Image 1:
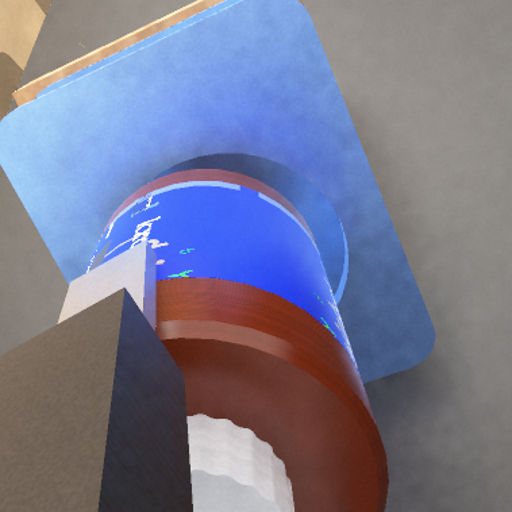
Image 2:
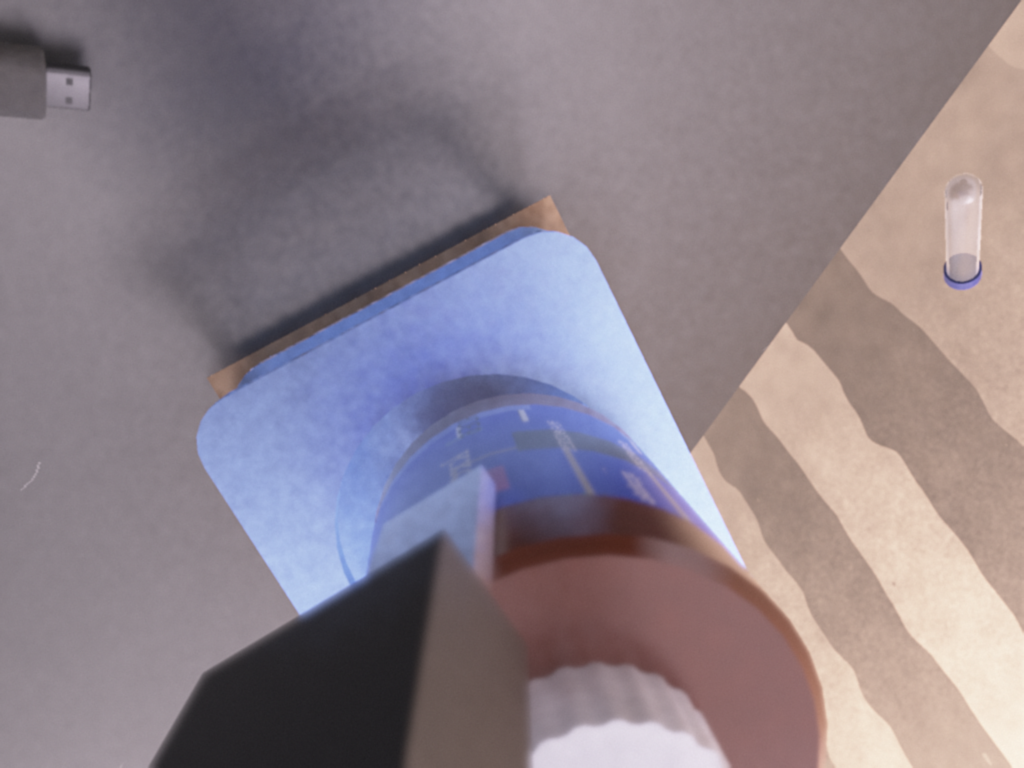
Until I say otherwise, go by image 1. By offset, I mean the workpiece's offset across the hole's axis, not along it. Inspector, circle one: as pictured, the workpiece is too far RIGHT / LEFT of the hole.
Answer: Left
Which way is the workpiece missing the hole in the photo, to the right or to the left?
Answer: It's missing it to the left.
